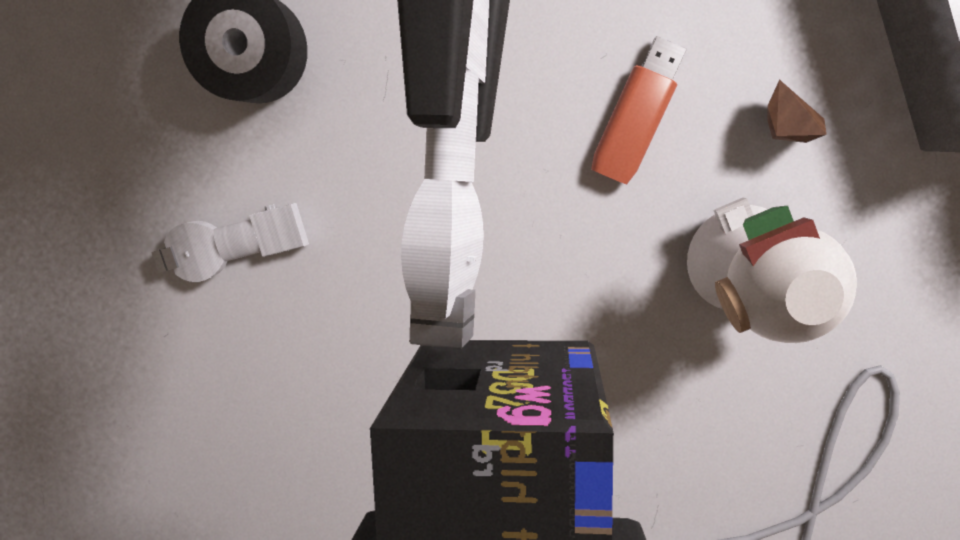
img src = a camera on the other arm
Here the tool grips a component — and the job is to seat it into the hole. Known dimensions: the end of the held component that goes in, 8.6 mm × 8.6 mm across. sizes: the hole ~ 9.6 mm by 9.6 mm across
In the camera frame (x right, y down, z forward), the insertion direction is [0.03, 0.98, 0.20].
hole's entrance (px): [448, 378]
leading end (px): [442, 341]
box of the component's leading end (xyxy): [410, 333, 471, 349]
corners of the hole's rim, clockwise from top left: [424, 367], [481, 367], [474, 389], [412, 388]
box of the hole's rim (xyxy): [412, 367, 481, 389]
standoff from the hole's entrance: 4.7 mm
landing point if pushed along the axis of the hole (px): [443, 368]

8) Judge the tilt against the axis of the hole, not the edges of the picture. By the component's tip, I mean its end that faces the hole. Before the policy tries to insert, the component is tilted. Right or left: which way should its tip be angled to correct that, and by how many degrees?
Right, 5 degrees

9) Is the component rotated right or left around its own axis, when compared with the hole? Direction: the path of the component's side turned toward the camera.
left

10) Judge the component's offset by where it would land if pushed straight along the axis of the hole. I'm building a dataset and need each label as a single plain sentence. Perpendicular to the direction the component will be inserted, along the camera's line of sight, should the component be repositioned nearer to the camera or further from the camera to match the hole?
It should be repositioned nearer to the camera.

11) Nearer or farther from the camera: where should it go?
nearer

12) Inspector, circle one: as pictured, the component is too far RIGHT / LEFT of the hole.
Left

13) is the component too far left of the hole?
yes

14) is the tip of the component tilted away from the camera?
no

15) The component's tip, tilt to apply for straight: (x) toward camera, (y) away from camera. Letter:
y
